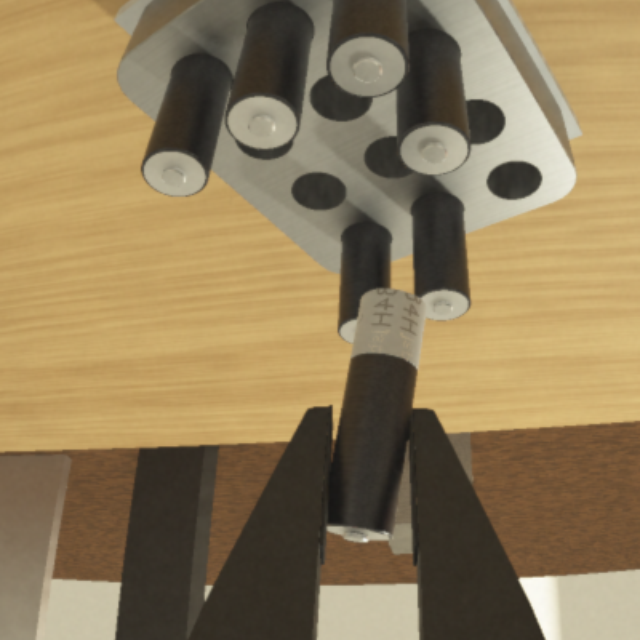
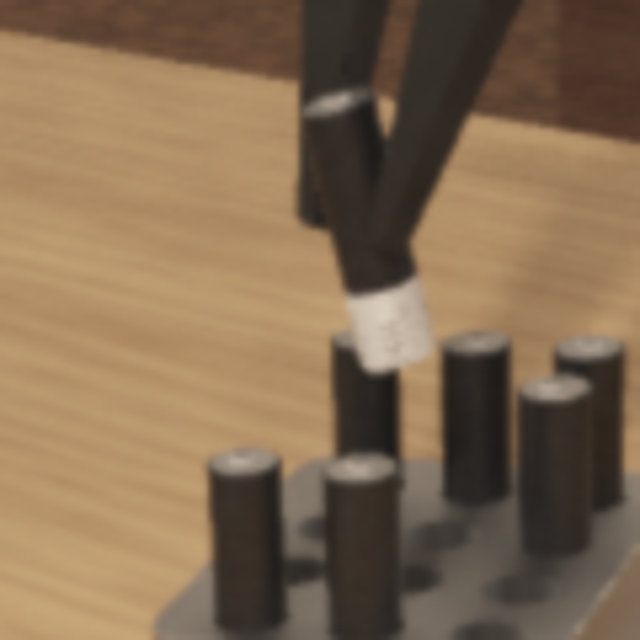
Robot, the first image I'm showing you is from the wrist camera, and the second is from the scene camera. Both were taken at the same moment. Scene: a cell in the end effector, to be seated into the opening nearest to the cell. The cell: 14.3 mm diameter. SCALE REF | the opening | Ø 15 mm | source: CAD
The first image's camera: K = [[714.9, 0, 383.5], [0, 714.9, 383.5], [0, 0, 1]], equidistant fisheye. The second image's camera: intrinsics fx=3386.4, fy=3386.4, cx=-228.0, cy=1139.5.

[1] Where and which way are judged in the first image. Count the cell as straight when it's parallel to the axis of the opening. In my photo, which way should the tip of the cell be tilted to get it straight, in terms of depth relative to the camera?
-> Away from the camera
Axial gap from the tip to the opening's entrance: 45.8 mm
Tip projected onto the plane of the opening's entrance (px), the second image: [404, 580]
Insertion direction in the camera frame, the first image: [0.00, -0.88, 0.48]
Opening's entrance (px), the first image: [393, 157]
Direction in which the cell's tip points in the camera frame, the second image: [0.31, 0.84, 0.45]
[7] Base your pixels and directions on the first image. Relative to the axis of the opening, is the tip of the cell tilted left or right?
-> Right
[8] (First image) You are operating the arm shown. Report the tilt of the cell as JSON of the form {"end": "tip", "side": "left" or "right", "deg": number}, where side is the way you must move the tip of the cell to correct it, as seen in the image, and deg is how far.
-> {"end": "tip", "side": "left", "deg": 9}
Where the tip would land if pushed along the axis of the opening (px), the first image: [393, 157]
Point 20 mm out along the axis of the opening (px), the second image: [402, 484]
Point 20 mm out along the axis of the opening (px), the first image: [393, 215]
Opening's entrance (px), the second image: [404, 580]
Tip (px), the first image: [394, 303]
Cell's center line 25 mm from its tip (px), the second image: [368, 231]
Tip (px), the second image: [399, 356]
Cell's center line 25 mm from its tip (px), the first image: [376, 412]
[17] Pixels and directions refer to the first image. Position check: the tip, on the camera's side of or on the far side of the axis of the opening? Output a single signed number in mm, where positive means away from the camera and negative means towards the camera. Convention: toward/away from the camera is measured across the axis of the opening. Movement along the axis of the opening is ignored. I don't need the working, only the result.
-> 0.0
